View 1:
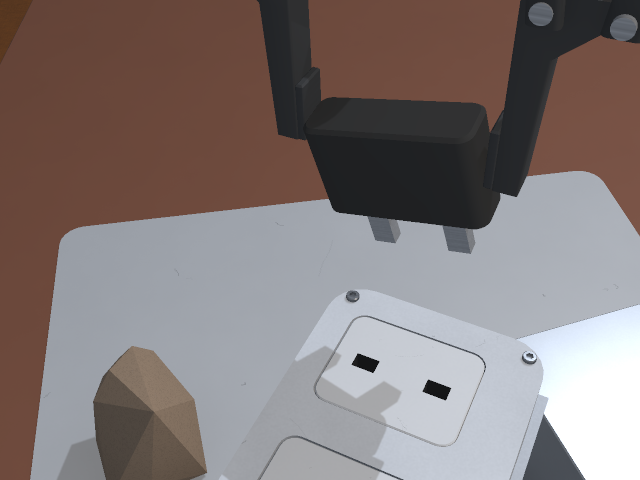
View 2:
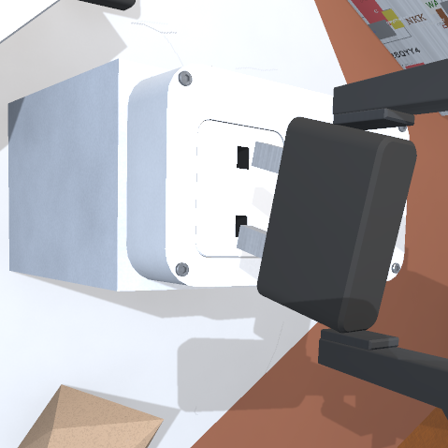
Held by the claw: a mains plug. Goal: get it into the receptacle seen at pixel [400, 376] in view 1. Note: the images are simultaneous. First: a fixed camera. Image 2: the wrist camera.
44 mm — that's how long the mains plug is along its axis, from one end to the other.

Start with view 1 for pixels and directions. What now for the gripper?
Tilt the mains plug's tail end 15.2 degrees right and 2.7 degrees to the far side, pivoting on its tip. Move the mains plug 3 mm left and 21 mm to the near side. Then slide it straight in.
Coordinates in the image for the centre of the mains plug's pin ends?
(424, 243)
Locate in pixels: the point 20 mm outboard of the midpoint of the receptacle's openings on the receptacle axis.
(405, 331)
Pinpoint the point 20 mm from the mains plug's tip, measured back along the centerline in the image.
(409, 189)
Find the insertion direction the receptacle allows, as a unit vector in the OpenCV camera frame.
[0.01, 0.72, 0.69]
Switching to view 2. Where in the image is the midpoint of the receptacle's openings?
(242, 192)
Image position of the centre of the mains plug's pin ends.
(250, 195)
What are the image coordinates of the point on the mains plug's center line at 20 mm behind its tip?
(303, 214)
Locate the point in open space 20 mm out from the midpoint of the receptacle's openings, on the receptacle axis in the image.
(280, 190)
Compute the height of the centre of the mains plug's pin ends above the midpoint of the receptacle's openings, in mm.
33
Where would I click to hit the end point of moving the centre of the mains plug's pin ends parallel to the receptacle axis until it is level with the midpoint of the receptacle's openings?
(184, 198)
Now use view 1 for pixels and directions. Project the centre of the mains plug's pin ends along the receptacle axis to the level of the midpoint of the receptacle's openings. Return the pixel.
(415, 321)
